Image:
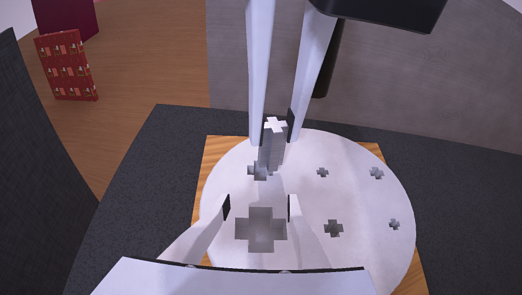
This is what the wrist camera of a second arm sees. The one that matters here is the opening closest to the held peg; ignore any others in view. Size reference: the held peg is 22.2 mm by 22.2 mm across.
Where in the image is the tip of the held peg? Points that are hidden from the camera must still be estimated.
x=269, y=163

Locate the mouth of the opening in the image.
x=260, y=170

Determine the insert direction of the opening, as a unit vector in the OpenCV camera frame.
[-0.07, 0.70, 0.71]

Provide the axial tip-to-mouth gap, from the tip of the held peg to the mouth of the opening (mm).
9.7 mm

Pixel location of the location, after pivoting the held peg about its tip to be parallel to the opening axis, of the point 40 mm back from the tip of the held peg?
x=274, y=132

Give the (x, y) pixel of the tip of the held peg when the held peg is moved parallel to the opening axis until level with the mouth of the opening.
x=268, y=170

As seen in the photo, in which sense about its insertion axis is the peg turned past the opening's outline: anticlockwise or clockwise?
anticlockwise

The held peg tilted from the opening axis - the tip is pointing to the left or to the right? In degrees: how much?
right, 0.6°

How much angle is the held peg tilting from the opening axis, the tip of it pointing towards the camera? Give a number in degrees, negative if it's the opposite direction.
4.0

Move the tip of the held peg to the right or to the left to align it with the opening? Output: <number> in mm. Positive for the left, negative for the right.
8.3

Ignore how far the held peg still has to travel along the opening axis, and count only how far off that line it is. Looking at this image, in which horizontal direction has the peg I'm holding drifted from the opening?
To the right.

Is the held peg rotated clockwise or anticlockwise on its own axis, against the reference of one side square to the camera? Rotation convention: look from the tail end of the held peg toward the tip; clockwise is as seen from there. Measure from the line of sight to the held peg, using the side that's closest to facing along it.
anticlockwise
